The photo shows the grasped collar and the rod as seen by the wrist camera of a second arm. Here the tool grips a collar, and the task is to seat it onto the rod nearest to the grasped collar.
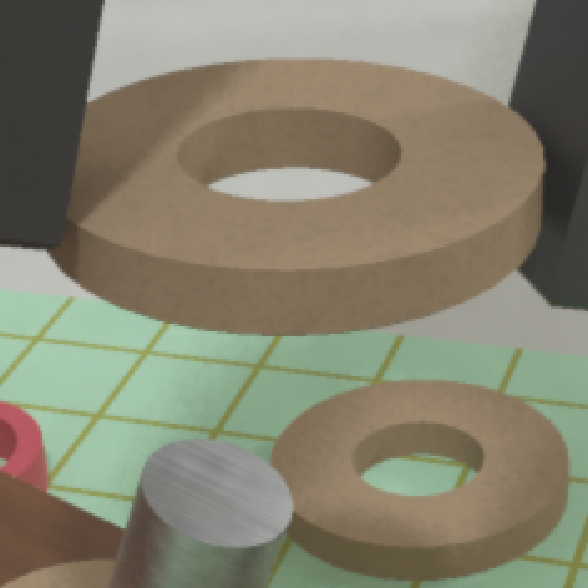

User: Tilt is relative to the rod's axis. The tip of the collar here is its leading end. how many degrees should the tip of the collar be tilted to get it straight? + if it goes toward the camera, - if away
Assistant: -5°
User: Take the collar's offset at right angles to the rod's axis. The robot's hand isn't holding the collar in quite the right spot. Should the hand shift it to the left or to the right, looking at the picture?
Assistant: It should shift it to the right.
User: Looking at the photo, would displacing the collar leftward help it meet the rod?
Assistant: No
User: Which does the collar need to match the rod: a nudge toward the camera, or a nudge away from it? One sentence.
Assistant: It needs a nudge toward the camera.
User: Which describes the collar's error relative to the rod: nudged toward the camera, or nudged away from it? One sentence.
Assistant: It's nudged away from the camera.
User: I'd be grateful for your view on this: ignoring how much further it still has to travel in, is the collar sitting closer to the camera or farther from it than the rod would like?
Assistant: farther
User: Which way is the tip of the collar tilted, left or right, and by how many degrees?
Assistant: Right, 17 degrees
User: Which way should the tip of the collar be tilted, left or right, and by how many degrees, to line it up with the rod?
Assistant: Left, 17 degrees
